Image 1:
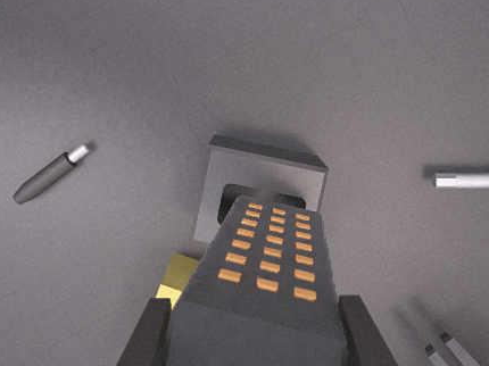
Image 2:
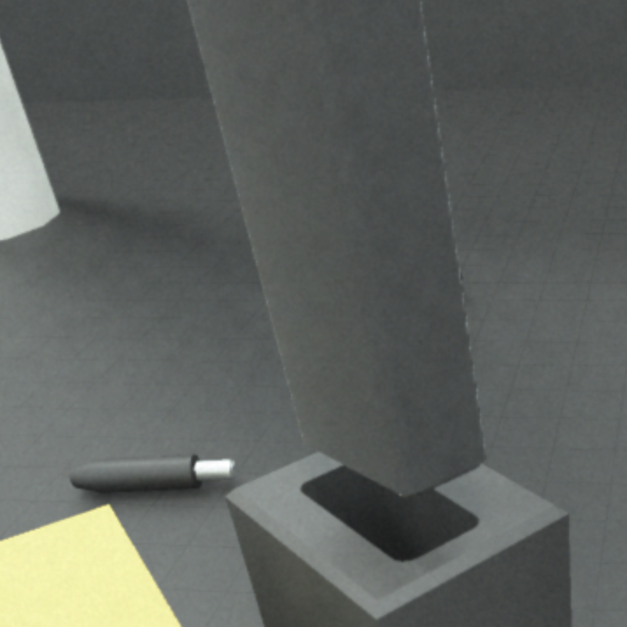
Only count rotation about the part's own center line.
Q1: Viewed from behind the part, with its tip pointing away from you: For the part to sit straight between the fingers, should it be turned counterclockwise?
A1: Yes

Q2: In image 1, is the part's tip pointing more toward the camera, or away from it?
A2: Away

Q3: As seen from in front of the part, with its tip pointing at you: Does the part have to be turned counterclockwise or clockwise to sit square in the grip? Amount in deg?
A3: Clockwise, 13 degrees
